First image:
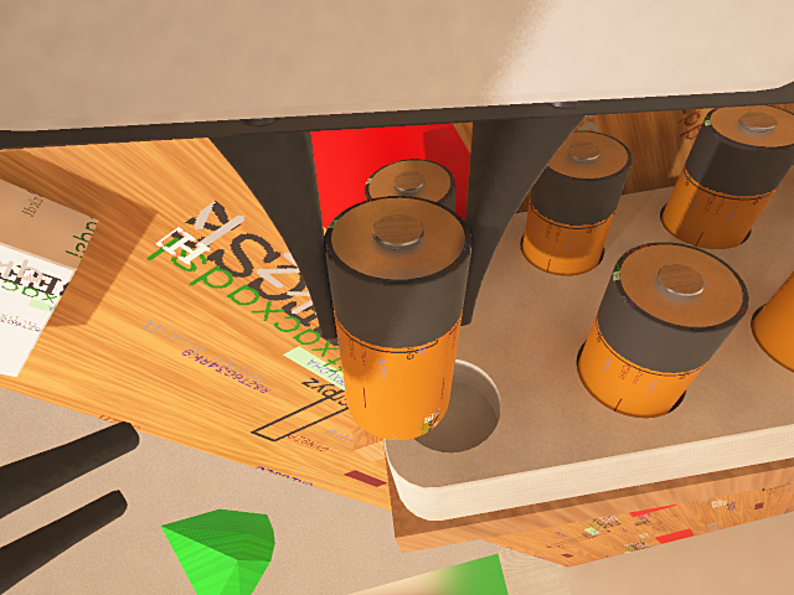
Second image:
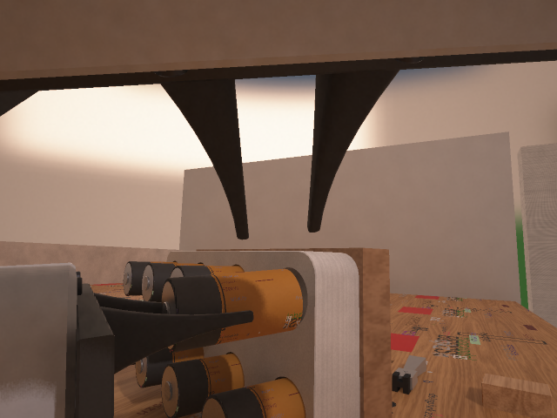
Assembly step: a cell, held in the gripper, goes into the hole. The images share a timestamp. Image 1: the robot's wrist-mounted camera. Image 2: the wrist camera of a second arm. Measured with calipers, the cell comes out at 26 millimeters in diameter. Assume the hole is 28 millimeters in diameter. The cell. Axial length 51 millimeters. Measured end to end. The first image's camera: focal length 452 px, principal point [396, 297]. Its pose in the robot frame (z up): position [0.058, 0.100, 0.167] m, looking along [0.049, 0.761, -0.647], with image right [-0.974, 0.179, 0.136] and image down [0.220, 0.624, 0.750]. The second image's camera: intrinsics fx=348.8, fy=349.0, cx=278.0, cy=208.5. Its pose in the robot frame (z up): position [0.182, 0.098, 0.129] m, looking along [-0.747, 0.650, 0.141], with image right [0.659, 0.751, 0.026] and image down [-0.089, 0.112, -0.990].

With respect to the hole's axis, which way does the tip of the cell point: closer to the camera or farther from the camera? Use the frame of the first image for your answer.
Closer

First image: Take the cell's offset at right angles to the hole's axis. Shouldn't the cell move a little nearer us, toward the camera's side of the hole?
No

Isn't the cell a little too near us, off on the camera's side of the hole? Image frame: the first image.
Yes

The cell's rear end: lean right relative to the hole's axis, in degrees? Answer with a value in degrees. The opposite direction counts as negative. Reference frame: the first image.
6
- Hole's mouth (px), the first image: [448, 402]
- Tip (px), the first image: [397, 393]
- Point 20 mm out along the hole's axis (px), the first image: [447, 364]
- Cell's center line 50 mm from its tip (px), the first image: [398, 234]
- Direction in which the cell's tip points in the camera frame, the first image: [0.00, 0.71, 0.71]
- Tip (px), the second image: [286, 299]
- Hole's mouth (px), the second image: [288, 296]
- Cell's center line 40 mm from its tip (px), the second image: [195, 311]
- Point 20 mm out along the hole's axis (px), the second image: [253, 298]
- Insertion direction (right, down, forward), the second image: [0.80, 0.11, 0.59]
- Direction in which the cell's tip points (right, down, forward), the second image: [0.86, 0.02, 0.50]
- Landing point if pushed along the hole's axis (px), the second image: [306, 297]
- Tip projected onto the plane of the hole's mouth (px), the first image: [402, 413]
